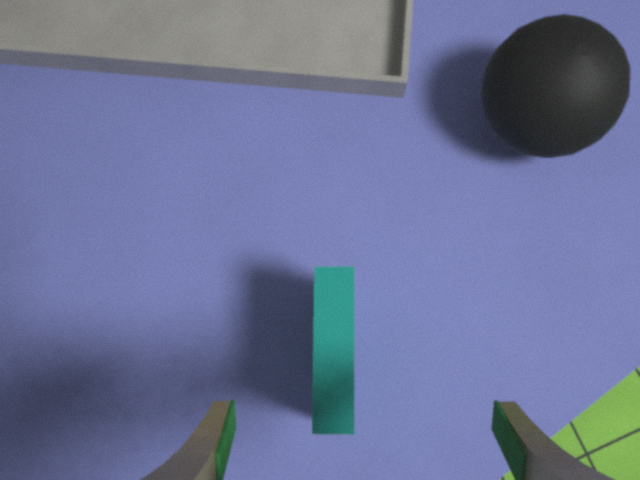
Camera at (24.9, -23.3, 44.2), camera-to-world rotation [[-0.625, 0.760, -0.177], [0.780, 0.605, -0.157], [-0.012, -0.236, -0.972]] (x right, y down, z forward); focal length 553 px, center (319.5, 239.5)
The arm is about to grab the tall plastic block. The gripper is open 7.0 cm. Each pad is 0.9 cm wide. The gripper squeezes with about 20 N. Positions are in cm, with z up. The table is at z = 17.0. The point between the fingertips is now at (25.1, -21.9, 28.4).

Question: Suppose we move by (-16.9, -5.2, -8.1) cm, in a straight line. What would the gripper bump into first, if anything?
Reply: The ball
